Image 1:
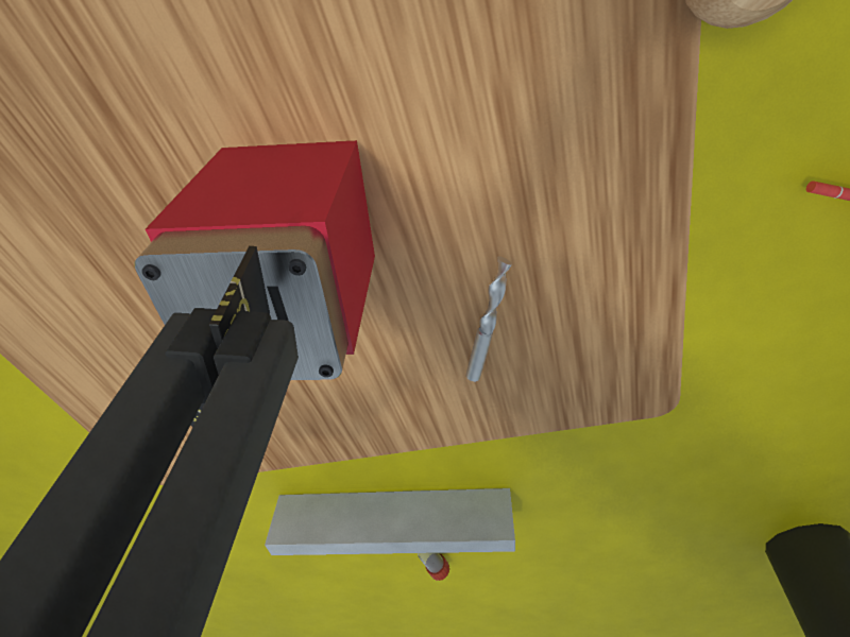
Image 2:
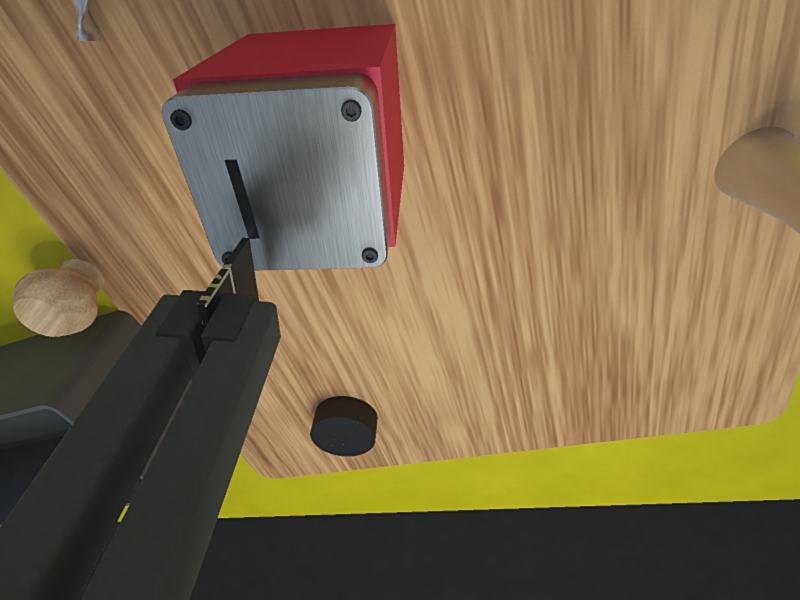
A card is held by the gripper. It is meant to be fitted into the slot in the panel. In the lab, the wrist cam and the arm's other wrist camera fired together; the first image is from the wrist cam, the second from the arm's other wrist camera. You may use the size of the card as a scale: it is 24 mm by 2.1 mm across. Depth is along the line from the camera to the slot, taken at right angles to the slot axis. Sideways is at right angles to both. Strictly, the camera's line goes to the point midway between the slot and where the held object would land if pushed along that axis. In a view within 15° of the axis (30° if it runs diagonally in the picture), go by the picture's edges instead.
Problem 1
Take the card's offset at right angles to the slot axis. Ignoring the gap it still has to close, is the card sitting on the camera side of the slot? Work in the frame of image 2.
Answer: No
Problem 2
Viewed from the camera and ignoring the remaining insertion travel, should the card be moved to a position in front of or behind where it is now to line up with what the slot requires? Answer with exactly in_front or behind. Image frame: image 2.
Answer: in_front
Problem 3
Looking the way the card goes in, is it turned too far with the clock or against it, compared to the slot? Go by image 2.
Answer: With it
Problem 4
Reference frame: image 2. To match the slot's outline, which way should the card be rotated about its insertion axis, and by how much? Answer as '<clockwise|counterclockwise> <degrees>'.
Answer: counterclockwise 7
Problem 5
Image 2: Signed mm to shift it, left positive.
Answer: 12.1 mm
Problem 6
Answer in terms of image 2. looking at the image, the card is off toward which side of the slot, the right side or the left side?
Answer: the right side
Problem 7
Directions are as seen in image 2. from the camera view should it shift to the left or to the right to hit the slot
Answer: to the left
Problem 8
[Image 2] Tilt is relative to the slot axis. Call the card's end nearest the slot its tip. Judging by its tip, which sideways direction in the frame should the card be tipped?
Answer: Left
